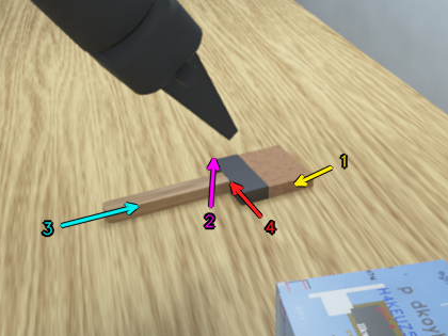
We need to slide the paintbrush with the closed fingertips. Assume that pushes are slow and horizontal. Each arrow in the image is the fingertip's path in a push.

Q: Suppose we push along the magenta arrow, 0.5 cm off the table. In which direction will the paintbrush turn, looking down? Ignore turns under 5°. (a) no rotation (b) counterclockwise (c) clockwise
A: c
